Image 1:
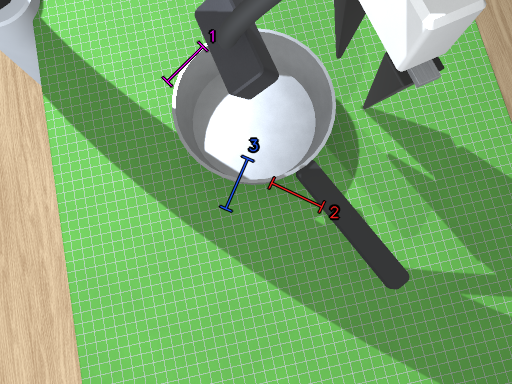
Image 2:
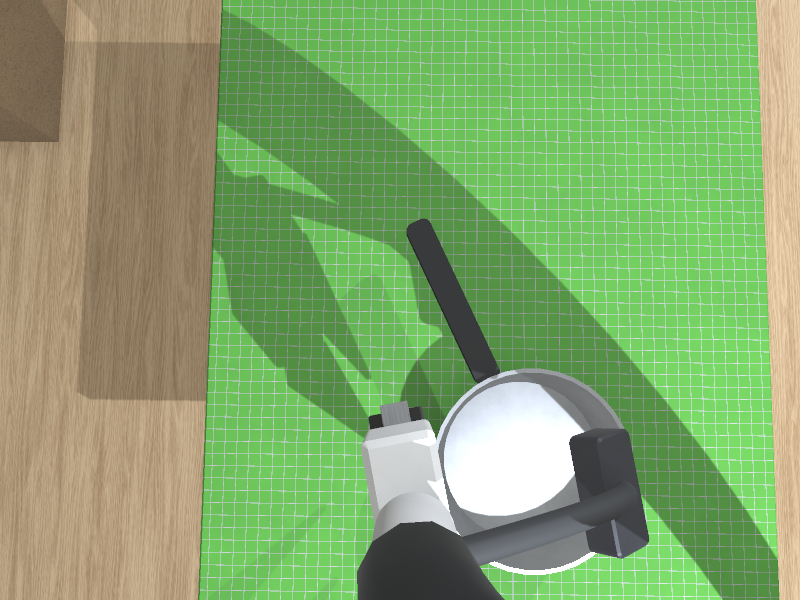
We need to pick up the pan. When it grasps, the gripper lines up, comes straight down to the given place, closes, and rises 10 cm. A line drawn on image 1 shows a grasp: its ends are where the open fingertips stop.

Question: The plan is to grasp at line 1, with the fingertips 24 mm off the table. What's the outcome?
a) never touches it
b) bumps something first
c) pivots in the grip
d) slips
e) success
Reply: a
